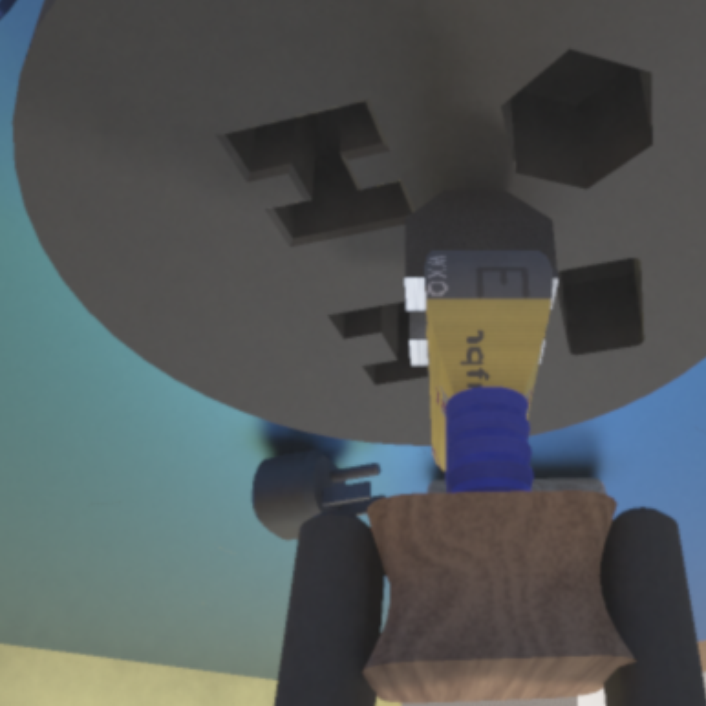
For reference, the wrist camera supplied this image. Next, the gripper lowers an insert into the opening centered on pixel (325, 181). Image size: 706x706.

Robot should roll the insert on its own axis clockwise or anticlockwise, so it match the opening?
anticlockwise

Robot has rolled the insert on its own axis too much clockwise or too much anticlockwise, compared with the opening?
clockwise

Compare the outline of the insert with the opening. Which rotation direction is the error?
Clockwise

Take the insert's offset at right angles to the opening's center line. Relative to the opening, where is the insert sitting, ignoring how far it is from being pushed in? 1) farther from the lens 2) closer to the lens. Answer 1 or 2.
1

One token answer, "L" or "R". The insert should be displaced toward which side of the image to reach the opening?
L

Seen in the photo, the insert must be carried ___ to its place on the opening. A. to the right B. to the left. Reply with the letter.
B

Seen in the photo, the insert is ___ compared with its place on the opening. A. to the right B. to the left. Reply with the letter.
A

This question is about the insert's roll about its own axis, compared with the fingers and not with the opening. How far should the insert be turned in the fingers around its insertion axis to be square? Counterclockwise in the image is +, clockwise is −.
3°
